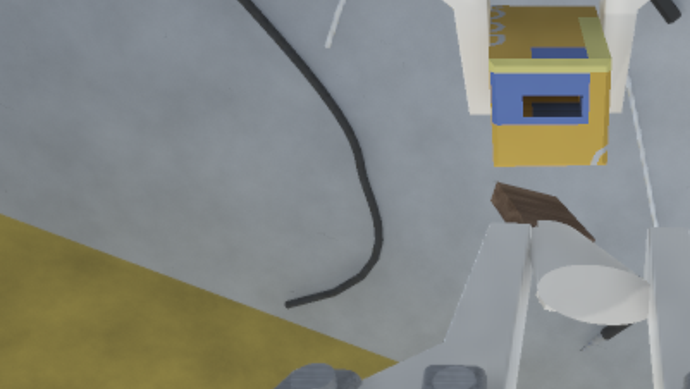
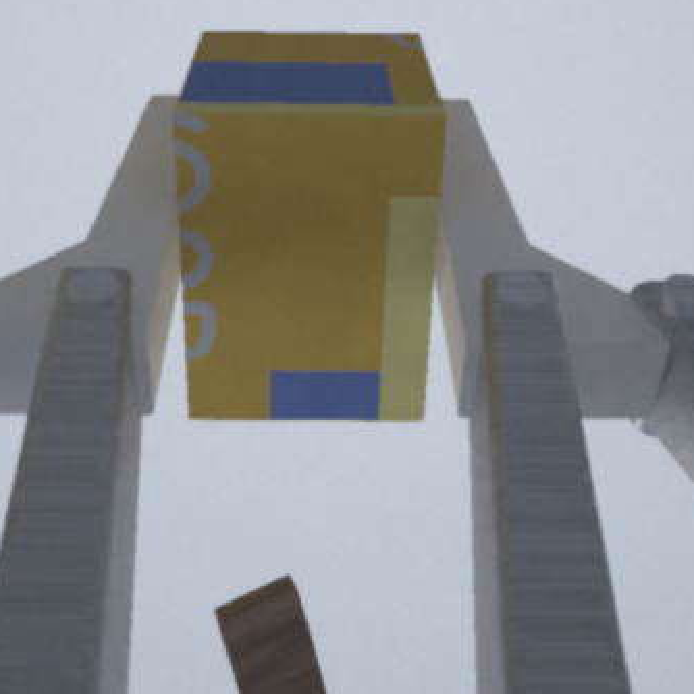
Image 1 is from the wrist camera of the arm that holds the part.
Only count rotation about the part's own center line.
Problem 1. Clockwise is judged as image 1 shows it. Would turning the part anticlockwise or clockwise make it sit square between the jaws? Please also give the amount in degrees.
Anticlockwise, 19°

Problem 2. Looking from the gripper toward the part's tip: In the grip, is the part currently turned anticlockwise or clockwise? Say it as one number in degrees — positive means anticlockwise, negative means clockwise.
-19

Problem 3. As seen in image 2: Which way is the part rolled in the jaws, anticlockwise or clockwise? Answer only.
Anticlockwise

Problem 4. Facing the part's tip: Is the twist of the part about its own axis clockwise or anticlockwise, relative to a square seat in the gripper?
Anticlockwise
